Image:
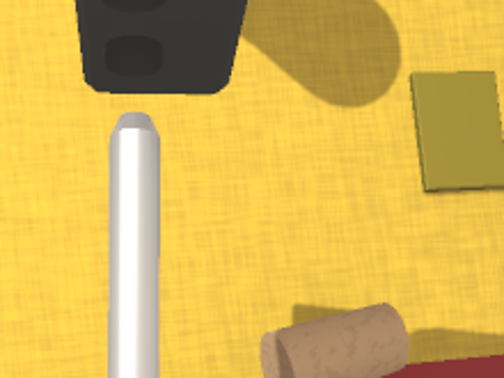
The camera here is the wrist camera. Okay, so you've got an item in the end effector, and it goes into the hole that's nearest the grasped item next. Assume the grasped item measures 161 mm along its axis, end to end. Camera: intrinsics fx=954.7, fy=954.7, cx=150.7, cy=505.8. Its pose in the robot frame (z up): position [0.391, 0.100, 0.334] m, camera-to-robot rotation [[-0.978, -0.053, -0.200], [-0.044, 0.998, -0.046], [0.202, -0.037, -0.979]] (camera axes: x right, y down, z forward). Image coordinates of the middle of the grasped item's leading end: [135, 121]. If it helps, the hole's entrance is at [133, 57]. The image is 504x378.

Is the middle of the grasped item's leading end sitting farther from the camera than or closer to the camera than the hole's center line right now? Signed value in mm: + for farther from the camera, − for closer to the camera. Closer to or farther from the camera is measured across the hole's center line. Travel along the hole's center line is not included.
+4.7
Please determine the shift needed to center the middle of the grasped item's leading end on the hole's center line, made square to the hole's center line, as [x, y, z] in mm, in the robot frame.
[1.2, 0.2, 4.6]
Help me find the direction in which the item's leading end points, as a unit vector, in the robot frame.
[0.04, -1.00, 0.03]
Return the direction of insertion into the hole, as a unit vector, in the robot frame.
[0.04, -1.00, 0.03]
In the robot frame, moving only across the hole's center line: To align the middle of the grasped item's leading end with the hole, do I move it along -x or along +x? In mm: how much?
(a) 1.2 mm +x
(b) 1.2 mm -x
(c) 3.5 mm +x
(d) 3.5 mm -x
a
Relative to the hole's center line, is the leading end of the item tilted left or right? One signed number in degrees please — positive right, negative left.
0
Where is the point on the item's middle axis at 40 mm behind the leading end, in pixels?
[133, 349]
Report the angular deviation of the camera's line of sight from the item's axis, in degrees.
68°
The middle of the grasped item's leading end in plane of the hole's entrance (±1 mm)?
No
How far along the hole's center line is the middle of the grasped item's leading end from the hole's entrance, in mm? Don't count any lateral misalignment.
9.1 mm
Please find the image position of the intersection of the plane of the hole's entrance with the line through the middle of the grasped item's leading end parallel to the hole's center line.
[135, 70]
